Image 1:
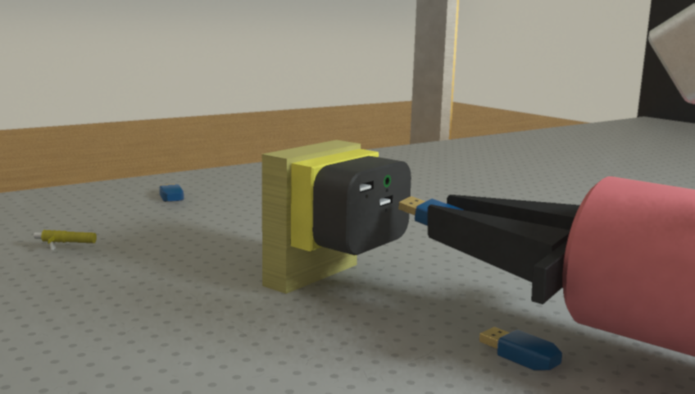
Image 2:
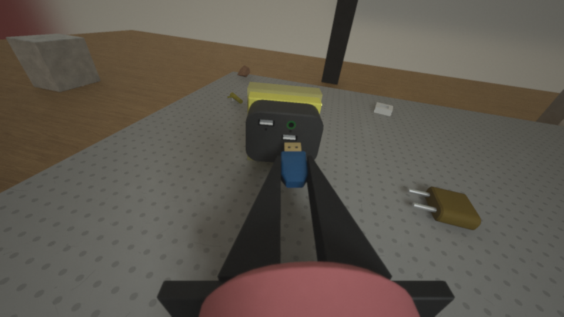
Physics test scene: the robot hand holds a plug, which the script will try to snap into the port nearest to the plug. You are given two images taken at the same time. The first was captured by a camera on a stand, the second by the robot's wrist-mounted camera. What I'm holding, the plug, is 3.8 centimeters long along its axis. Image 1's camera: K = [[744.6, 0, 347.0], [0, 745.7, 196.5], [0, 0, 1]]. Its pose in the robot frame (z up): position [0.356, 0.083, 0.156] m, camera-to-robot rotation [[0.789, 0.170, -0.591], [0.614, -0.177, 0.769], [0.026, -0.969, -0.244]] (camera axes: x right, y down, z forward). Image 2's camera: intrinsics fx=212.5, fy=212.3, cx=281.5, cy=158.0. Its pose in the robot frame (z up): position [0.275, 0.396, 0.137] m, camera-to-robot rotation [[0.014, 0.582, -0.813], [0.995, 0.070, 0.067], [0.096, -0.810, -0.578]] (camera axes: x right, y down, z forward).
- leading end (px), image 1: (404, 202)
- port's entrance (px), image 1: (386, 201)
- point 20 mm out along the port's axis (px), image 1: (416, 207)
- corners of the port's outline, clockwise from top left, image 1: (380, 198), (392, 194), (392, 203), (379, 207)
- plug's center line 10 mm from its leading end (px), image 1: (420, 208)
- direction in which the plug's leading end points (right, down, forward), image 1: [-0.78, -0.31, 0.54]
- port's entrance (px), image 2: (289, 137)
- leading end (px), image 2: (292, 144)
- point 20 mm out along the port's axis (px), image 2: (290, 152)
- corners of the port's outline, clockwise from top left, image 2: (281, 134), (297, 135), (296, 141), (281, 140)
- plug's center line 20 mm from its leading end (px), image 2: (293, 163)
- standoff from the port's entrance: 11.1 mm
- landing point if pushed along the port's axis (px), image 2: (291, 137)
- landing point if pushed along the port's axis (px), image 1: (388, 199)
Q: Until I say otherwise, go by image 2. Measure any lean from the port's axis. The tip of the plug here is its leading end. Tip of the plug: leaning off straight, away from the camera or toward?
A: Toward
